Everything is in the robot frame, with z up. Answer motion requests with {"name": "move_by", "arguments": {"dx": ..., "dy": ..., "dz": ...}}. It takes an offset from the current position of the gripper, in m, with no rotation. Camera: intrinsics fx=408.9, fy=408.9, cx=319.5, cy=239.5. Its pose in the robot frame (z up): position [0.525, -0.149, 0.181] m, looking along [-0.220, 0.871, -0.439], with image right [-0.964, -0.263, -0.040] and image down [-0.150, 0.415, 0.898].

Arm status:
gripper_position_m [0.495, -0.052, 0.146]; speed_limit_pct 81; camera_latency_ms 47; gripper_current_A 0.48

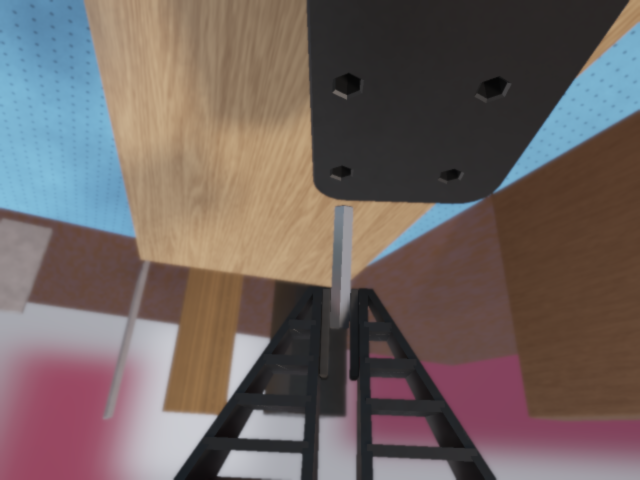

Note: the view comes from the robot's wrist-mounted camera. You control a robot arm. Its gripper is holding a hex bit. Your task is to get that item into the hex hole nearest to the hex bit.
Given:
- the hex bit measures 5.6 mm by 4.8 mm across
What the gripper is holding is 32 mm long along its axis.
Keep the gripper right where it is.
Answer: {"name": "move_by", "arguments": {"dx": 0.000, "dy": 0.000, "dz": 0.000}}
